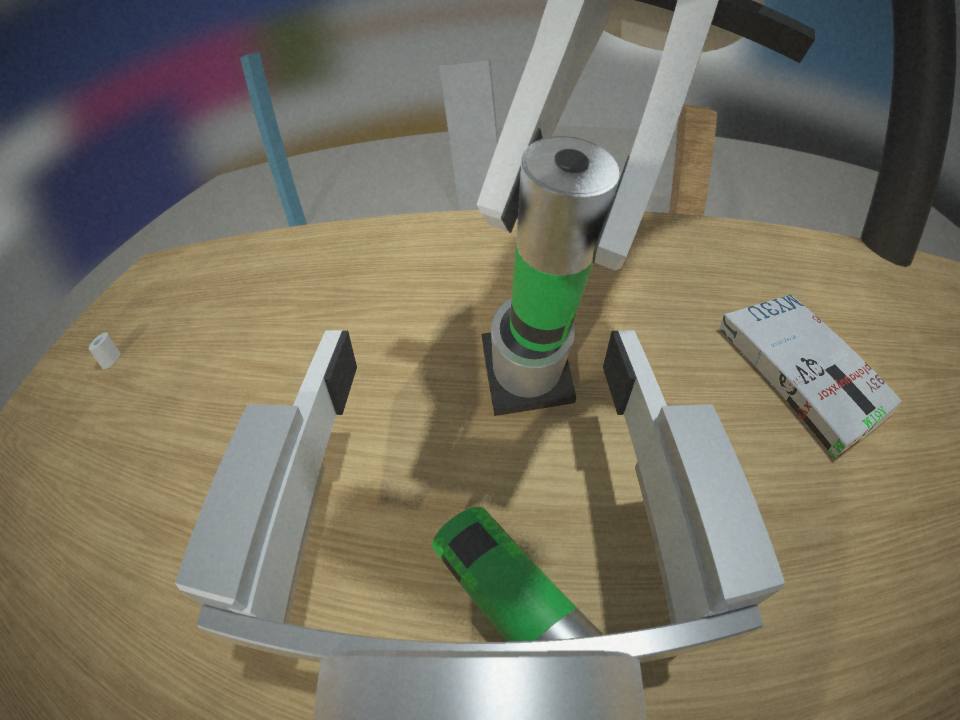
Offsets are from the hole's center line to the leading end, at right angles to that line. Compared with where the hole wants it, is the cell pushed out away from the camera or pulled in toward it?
Pushed out

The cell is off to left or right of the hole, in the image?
Right

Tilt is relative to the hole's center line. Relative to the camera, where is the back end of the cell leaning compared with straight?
Away from the camera

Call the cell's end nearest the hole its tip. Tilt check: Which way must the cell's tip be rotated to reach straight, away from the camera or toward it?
The tip must be rotated 2° away from the camera.

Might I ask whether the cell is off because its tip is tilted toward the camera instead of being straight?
Yes
